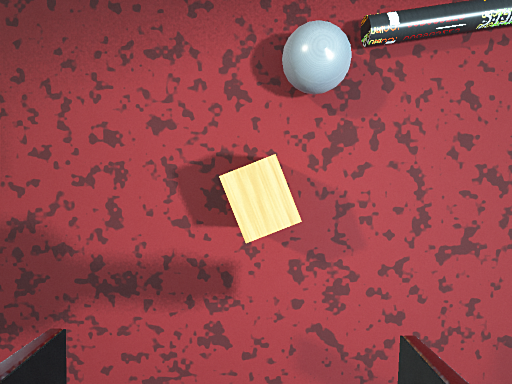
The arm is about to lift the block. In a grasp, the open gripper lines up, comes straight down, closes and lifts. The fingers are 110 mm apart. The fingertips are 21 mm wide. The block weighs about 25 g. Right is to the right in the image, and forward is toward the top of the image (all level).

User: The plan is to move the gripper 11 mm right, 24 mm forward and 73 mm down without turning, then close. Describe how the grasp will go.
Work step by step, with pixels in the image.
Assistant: Open fingertips: [162, 241] and [360, 245]
Their height above the table: 16 mm
Way in: clear.
The fingers overlap it by 27 mm from their tips.
They meet a corner or a slope.
That's too steep for friction to hold.
Answer: It slips out as the fingers close.
